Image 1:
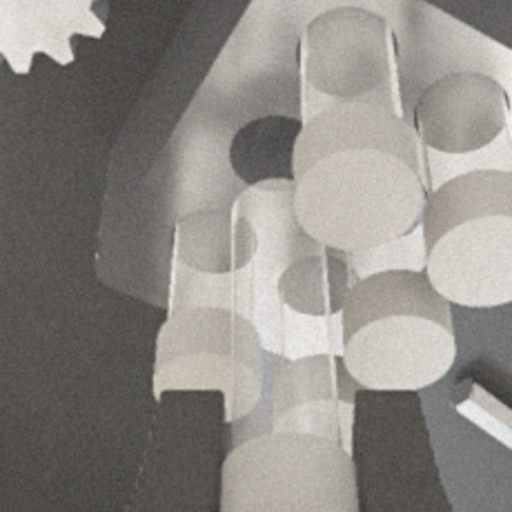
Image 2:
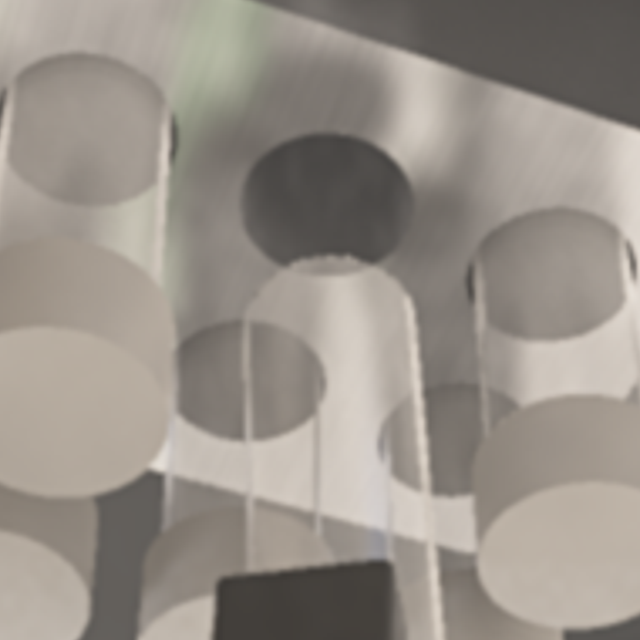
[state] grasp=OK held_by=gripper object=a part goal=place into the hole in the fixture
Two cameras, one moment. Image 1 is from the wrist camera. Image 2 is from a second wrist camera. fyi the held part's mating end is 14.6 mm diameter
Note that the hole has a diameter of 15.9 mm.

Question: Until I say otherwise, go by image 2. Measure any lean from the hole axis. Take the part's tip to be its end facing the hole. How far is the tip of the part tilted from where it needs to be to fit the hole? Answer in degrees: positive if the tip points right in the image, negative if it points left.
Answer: -2°
